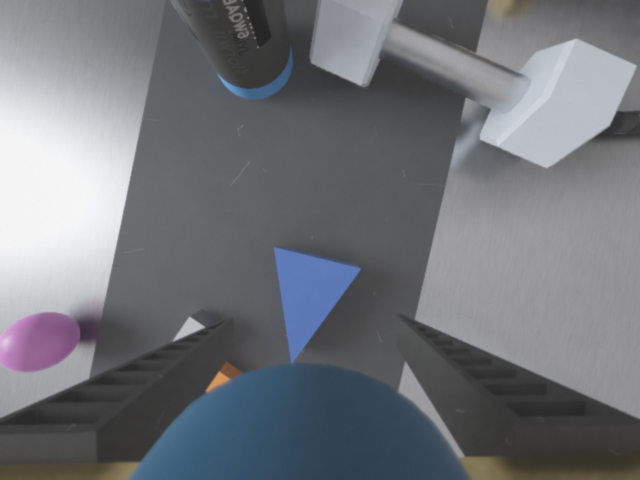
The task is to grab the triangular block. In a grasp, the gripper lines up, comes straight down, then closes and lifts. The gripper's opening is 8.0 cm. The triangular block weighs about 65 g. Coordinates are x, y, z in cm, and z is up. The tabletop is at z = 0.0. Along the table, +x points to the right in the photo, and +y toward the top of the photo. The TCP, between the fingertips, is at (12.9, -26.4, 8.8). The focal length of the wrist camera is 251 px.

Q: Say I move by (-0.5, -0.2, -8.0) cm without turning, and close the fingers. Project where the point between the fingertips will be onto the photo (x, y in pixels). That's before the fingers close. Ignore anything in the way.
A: (311, 296)

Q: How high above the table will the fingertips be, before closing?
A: 0.8 cm

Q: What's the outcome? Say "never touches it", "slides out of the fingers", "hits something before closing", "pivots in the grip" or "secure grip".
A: secure grip
